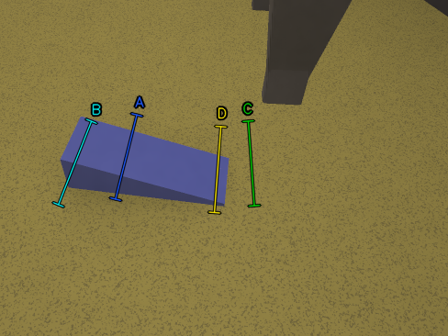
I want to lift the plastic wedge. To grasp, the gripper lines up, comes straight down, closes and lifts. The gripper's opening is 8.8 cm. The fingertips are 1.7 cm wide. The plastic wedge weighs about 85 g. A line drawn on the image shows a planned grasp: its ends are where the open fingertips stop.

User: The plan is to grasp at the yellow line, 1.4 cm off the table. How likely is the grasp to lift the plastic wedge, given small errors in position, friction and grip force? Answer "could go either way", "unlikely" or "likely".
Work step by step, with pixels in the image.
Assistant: Open fingertips: (214, 212) and (220, 126)
Way in: clear.
Between the pads: nothing. They close 0.7 cm short of it.
Answer: unlikely
